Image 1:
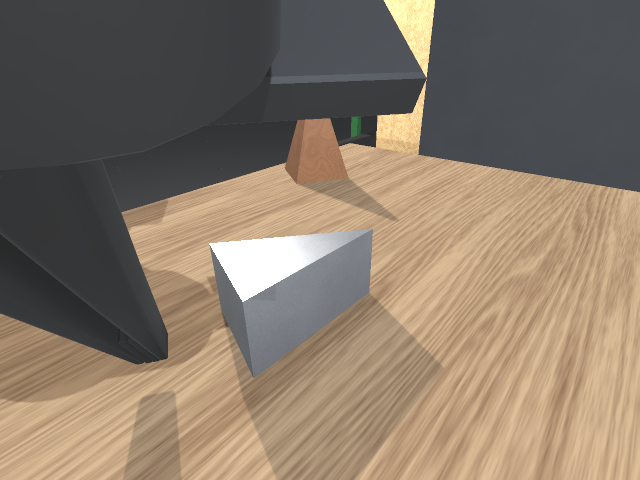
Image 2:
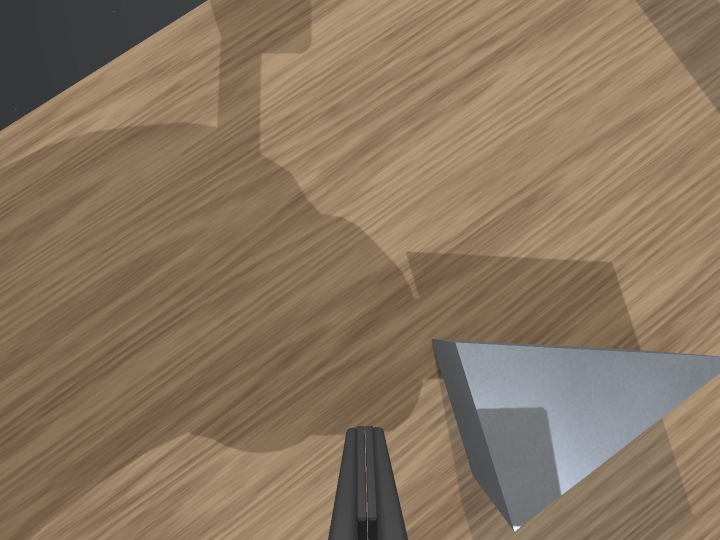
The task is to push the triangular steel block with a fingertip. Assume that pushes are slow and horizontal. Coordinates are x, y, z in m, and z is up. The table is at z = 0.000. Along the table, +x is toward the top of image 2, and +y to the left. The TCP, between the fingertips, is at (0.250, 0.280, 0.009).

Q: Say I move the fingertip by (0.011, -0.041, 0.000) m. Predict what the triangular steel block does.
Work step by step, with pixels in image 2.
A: The push goes from (365, 437) to (493, 400).
In image 2, it goes mostly right.
The center of mass is at (538, 395). Projected to the push's height, it's at (526, 391).
The push's line passes through the center of mass.
Pushing right, through the center of mass, slides it with almost no turn.
Answer: It slides along with almost no turn.
